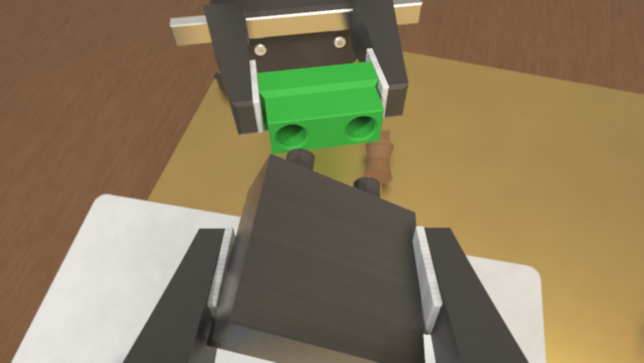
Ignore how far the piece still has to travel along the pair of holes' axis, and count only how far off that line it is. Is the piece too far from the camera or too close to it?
Too far from the camera, by 2.1 mm.
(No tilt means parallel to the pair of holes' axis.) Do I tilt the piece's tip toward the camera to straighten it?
Yes.
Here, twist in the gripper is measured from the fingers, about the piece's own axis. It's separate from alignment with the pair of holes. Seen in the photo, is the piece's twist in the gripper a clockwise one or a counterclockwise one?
It's a clockwise twist.
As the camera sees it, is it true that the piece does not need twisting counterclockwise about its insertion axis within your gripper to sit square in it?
No
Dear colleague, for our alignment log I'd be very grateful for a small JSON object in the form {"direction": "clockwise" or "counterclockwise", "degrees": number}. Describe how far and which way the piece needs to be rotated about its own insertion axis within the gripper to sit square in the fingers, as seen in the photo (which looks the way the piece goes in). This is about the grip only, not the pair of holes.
{"direction": "counterclockwise", "degrees": 27}
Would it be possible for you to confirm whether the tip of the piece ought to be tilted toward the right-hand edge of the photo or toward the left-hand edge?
It ought to be tilted toward the left-hand edge.
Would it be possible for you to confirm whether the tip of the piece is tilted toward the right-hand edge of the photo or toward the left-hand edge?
It is tilted toward the right-hand edge.
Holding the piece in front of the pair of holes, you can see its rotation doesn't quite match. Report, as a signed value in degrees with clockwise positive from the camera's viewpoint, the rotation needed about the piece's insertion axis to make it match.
-27 degrees
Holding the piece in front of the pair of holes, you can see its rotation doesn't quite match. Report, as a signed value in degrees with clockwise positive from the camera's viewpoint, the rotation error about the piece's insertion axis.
+27 degrees
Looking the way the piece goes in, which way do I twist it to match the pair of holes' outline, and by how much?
Counterclockwise, 27°
